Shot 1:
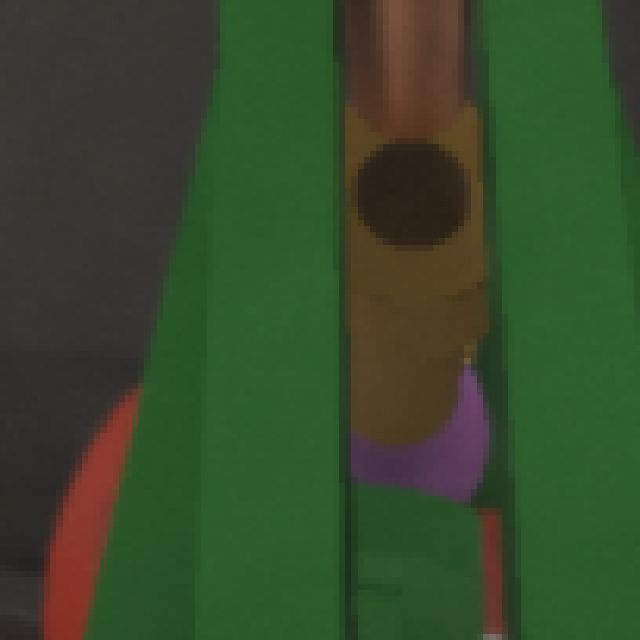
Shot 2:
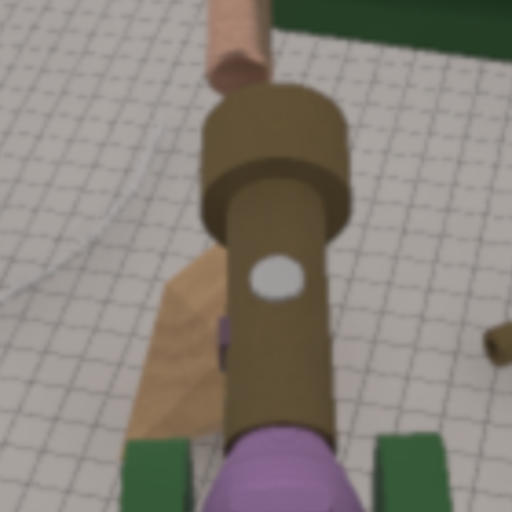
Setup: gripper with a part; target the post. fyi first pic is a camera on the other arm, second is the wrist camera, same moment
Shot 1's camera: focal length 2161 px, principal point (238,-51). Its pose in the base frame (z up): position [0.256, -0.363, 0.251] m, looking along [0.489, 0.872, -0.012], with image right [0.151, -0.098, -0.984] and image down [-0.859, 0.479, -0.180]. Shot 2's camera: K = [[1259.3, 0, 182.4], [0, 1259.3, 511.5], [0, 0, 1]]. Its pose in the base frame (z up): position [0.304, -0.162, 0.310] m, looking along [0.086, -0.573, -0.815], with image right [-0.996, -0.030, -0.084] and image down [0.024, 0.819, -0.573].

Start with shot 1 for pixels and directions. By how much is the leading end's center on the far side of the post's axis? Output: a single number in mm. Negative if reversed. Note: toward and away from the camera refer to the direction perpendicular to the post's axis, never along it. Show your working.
Shot 1: leading end at (412,193), post at (408,92)
Shot 2: leading end at (274,135), post at (239,78)
Let g be the gap along the axis, d the offset away from shot 1's camera, and s the offset to the right in shot 1
s ≈ 0.1 mm
In shot 1 it looks 5.6 mm out along the axis: 0.45 g - 0.9 d = 5.6
In shot 2 it looks 4.8 mm out along the axis: 0.72 g - 0.06 d + 0.69 s = 4.8
Solving: g = 6.3 mm, d = -3.1 mm
Final answer: -3.1
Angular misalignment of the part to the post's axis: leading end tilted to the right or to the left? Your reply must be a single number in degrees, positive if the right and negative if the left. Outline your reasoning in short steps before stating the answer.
Leading end at (412,193)
50 mm back along its center line: (389,459)
If it were straight, that would be at (417,463)
The difference has a component of 28.6 px to the left
At about 13.33 px/mm, that's 28.6 / 13.33 = 2.1 mm
Its tail end leans asin(2.1 / 50) = 2° that way, so its leading end points to the right
Final answer: 2
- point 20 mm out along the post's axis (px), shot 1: (411,237)
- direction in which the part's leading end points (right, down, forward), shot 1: [-0.03, -0.50, -0.87]
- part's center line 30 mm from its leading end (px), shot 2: (280,424)
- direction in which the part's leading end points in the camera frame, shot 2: [0.02, -0.89, 0.46]
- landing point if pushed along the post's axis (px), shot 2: (273,81)
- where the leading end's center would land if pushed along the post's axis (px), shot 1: (411,145)
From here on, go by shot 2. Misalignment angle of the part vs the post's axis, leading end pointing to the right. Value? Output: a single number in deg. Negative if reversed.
0
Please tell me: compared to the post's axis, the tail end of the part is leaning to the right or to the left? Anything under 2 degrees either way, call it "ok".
ok
